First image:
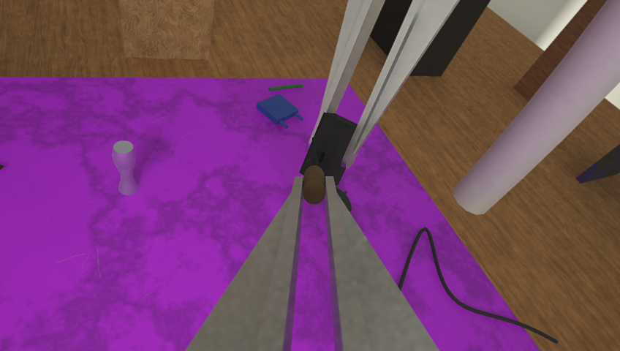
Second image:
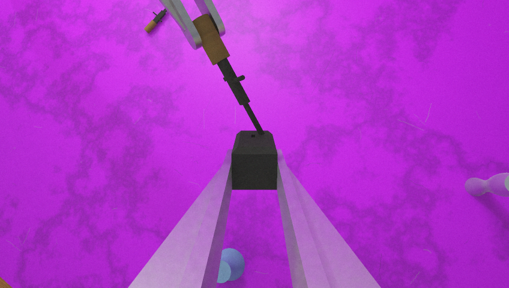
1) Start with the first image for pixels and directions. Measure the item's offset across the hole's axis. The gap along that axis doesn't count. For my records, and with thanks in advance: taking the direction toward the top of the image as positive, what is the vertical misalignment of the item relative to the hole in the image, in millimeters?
+1.7 mm

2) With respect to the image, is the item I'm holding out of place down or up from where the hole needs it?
up

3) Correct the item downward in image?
Yes

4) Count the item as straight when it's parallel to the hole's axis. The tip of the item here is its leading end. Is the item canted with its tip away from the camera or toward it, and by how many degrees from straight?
Tip away from the camera, 25°

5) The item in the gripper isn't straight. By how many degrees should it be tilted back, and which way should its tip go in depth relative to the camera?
25°, tip toward the camera

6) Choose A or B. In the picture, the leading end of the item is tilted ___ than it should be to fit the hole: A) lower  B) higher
B

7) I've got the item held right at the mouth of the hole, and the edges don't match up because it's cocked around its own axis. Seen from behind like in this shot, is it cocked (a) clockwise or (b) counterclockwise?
b

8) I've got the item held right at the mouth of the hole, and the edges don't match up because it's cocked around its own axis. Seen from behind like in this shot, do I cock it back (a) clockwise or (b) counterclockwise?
a

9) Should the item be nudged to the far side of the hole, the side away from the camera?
No
